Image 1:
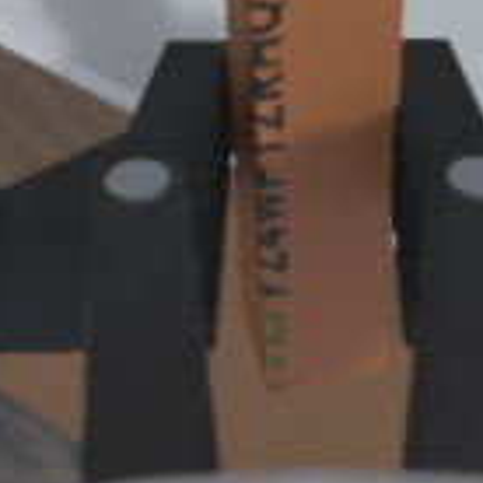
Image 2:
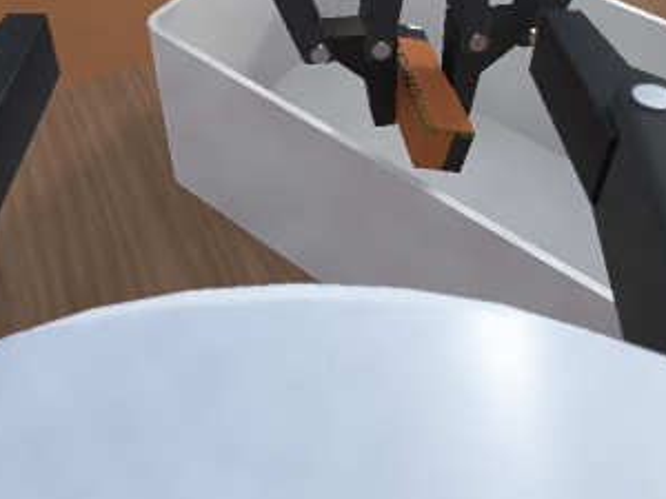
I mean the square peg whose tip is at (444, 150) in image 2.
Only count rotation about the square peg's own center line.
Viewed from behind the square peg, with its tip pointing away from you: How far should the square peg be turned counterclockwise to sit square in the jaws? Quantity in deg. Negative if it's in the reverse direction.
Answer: -14
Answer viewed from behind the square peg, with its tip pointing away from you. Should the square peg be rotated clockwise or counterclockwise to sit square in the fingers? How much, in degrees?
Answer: 14° clockwise
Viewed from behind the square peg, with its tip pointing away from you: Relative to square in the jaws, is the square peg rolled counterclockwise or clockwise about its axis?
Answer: counterclockwise
